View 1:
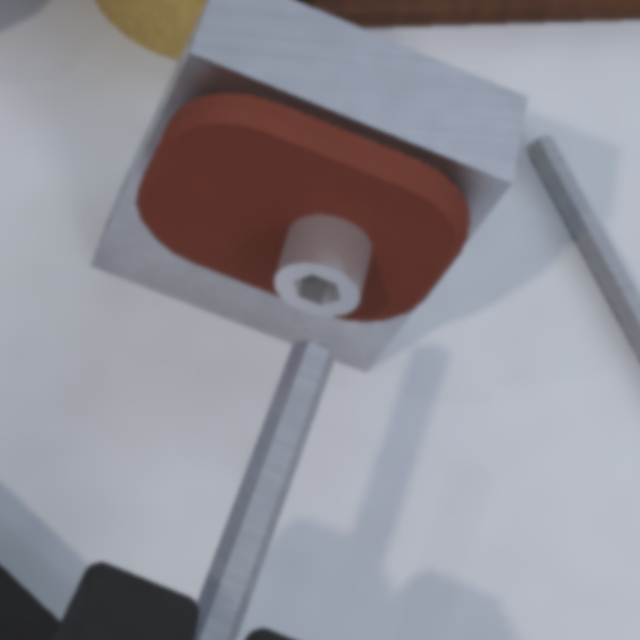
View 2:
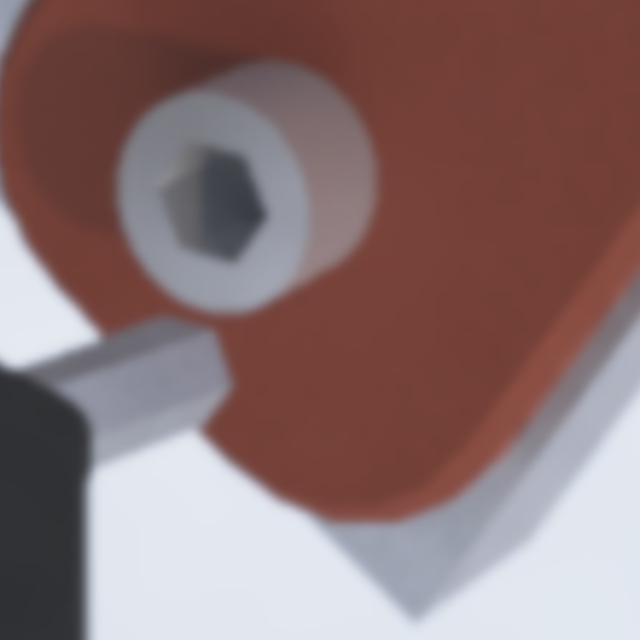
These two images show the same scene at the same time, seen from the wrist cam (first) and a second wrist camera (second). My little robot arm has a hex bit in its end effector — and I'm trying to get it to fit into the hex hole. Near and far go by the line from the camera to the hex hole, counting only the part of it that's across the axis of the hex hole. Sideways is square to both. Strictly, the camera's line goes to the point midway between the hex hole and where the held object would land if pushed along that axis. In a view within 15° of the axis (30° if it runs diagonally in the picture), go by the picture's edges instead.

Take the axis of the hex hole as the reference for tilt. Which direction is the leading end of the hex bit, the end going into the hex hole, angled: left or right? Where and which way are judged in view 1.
right
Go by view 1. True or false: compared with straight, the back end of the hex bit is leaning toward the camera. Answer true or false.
false
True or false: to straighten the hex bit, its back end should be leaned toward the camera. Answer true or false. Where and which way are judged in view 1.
true
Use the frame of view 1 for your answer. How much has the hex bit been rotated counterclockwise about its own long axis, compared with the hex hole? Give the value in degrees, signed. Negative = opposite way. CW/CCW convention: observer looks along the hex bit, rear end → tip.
0
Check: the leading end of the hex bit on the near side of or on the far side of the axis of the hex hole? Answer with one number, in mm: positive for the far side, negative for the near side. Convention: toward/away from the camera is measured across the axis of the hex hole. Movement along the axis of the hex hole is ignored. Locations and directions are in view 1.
-5.1
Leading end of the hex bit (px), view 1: x=314, y=350
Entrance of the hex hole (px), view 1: x=316, y=290
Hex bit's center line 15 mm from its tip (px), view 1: x=261, y=497
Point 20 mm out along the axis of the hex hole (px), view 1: x=267, y=473
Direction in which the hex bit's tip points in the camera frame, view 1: [0.29, -0.72, 0.64]
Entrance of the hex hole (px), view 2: x=212, y=202
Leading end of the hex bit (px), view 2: x=186, y=370
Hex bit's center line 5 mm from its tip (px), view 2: x=118, y=395
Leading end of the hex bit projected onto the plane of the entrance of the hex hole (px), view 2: x=308, y=302
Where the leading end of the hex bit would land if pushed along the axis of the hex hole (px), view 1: x=337, y=263
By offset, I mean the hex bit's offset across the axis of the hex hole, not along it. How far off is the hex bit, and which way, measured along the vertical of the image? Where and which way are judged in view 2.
4.9 mm toward the bottom
